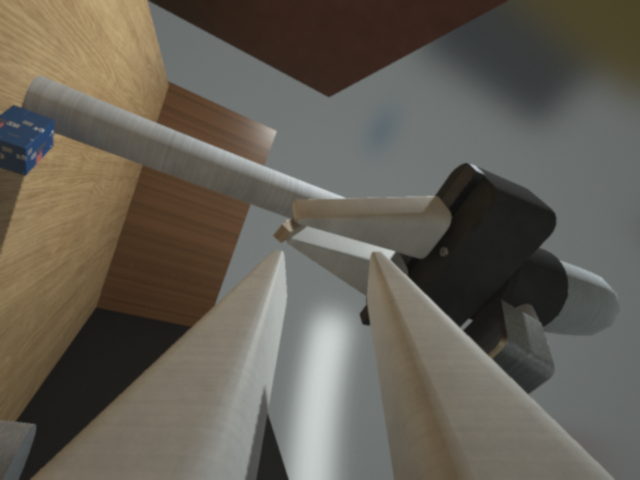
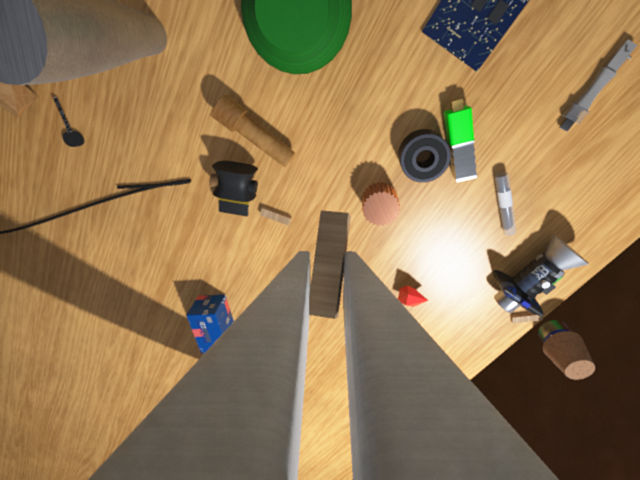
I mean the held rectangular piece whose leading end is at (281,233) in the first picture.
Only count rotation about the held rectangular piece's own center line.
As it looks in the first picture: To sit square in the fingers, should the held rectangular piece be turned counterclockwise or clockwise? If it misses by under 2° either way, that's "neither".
Counterclockwise
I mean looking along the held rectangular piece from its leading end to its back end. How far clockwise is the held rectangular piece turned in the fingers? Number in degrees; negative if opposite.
11
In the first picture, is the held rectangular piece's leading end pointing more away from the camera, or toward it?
Toward
